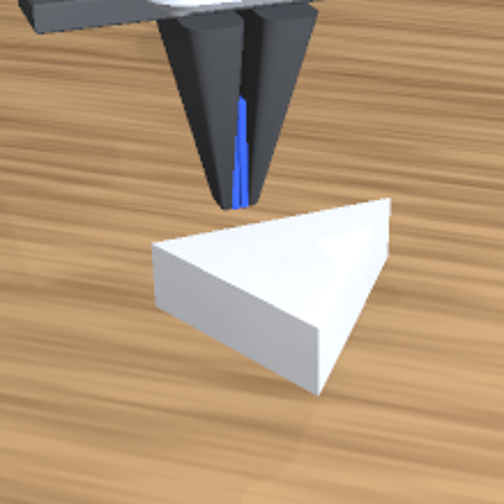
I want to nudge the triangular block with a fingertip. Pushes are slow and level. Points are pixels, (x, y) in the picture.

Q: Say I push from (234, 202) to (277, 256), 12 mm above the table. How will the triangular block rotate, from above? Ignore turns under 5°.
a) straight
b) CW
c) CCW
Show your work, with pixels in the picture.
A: In the picture, it goes mostly down.
The center of mass is at (288, 284). Projected to the push's height, it's at (288, 269).
The push's line passes through the center of mass.
Pushing down, through the center of mass, slides it with almost no turn.
Answer: a
